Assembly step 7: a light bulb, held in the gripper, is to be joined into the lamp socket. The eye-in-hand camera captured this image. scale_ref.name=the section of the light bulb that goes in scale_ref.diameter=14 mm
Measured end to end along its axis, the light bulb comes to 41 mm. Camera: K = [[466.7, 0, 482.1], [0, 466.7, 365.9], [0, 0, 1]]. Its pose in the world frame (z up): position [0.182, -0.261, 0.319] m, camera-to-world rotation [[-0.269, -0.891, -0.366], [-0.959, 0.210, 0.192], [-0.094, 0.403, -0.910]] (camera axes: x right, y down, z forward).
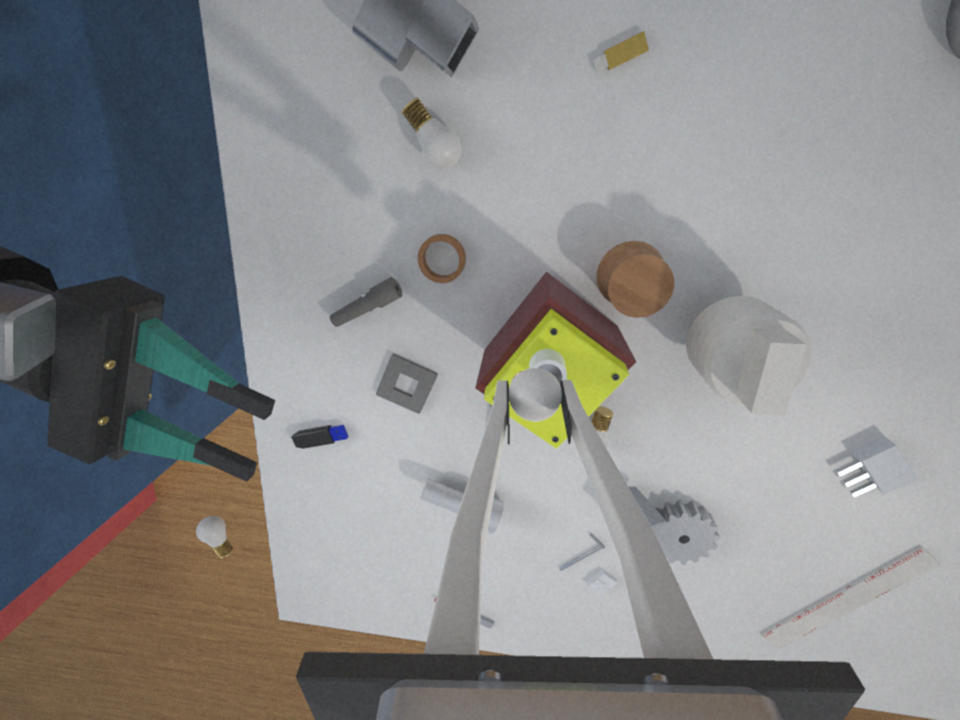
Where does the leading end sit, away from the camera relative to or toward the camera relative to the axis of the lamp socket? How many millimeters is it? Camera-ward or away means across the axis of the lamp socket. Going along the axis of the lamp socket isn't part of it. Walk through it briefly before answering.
Leading end at (524, 383), lamp socket at (547, 376)
Gap along the axis ≈ 10.0 mm
Pushed straight in, it lands at (524, 375)
Its miss has a component of 2.1 px toward the camera
Scale that way ≈ 1.74 px/mm
Offset = 2.1 / 1.74 = 1.2 mm
Answer: Toward, 1.2 mm
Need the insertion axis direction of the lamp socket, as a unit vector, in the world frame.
[0.00, 0.00, -1.00]
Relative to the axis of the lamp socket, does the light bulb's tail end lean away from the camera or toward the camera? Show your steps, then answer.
Leading end at (524, 383)
30 mm back along its center line: (535, 394)
If it were straight, that would be at (523, 413)
The difference has a component of 16.1 px toward the camera
At about 2.0 px/mm, that's 16.1 / 2.0 = 8.0 mm
Its tail end leans asin(8.0 / 30) = 15° that way, so its leading end points away from the camera
Answer: Toward
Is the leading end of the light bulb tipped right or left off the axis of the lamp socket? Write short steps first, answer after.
Leading end at (524, 383)
30 mm back along its center line: (535, 394)
If it were straight, that would be at (523, 413)
The difference has a component of 12.4 px right
At about 2.27 px/mm, that's 12.4 / 2.27 = 5.5 mm
Its tail end leans asin(5.5 / 30) = 11° that way, so its leading end points left
Answer: Left
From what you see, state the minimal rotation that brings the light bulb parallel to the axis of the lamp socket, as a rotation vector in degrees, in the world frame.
[-14, -13, 0]
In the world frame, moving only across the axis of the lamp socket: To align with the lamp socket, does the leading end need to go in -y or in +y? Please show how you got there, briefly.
Move right ≈ 12.1 mm, along [-0.20, -0.98, 0.00]
Move away from the camera ≈ 1.2 mm, along [-0.98, 0.20, 0.00]
y: 12.1 × -0.98 + 1.2 × 0.2 = -11.6 mm
Answer: -y
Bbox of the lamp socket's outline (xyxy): [533, 363, 562, 389]
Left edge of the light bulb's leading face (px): (511, 384)
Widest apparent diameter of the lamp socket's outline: 29 px
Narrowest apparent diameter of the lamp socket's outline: 26 px
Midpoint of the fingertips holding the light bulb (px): (534, 388)
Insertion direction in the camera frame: [0.09, -0.40, 0.91]
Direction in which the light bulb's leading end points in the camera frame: [-0.07, -0.13, 0.99]
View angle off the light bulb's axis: 13°
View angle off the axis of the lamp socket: 25°
